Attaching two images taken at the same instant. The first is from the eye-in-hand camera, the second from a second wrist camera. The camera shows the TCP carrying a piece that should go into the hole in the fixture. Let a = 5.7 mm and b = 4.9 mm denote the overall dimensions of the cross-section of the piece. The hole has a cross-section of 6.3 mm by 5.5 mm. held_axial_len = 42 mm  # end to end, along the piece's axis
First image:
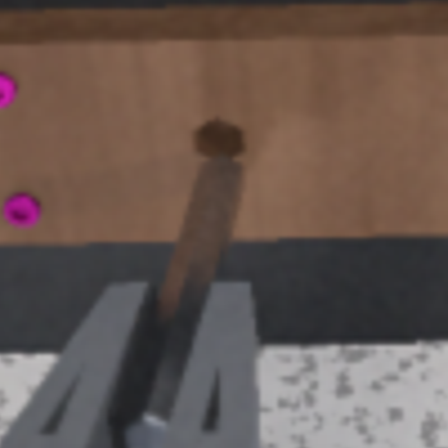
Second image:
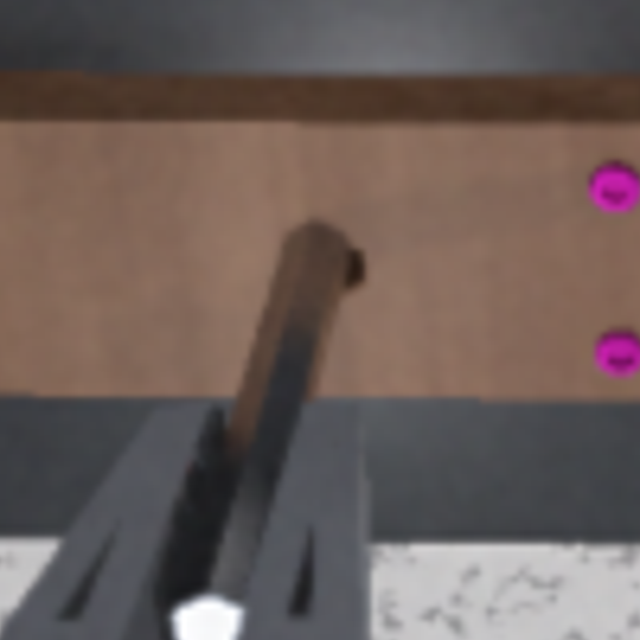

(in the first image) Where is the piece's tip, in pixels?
(223, 172)
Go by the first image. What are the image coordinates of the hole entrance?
(218, 142)
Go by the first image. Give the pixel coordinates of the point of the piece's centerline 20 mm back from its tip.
(192, 283)
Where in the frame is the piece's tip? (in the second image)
(318, 245)
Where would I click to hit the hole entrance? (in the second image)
(330, 268)
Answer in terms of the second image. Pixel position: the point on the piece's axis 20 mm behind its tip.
(275, 403)
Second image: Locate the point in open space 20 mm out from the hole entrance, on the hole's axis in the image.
(282, 426)
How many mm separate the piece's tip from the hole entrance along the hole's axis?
1.4 mm
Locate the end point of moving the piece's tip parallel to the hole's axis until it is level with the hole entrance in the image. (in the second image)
(321, 235)
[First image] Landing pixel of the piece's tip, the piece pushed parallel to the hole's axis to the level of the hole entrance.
(224, 165)
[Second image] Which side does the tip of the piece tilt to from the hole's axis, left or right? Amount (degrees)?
Left, 1°
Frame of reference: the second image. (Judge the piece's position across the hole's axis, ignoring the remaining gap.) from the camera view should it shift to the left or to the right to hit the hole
to the right
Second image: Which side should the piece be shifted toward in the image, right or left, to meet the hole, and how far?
Right, 1.4 mm
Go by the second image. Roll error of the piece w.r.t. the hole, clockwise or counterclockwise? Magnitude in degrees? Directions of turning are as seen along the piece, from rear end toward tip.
0°
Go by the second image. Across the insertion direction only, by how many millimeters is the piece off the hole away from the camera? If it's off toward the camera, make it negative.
-3.0 mm
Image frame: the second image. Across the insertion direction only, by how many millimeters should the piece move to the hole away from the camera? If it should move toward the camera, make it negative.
+3.0 mm
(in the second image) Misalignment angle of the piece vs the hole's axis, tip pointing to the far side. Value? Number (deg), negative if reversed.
0
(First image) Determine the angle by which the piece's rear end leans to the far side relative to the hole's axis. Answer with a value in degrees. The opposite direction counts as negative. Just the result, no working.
0
